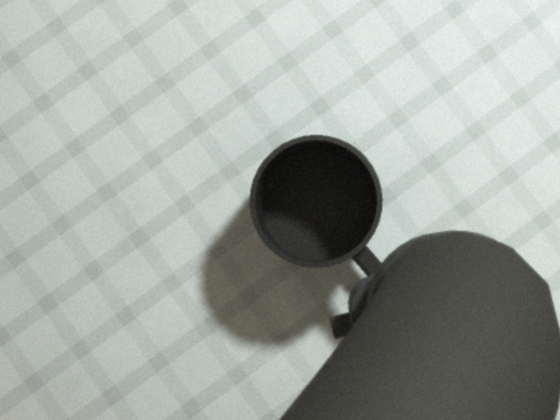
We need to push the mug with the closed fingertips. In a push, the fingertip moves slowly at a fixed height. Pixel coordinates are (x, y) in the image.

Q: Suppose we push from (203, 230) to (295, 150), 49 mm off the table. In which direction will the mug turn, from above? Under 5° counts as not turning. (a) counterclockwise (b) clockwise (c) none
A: b
